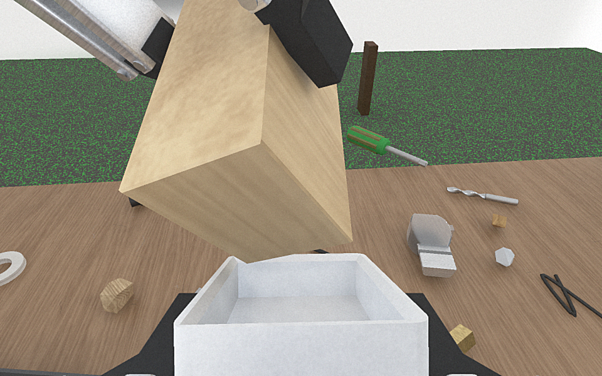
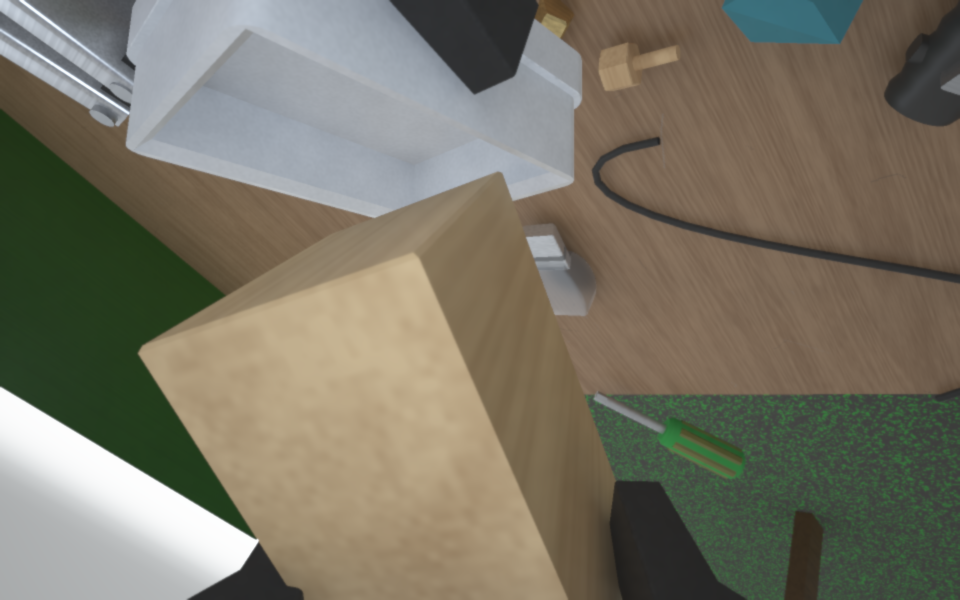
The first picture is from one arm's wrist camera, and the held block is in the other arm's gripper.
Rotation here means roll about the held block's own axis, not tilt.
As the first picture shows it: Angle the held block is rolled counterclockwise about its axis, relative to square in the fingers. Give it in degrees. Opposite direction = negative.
-11

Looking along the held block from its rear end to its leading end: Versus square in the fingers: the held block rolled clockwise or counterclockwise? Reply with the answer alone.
Counterclockwise

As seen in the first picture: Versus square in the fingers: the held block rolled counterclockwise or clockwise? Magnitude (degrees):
Clockwise, 11 deg
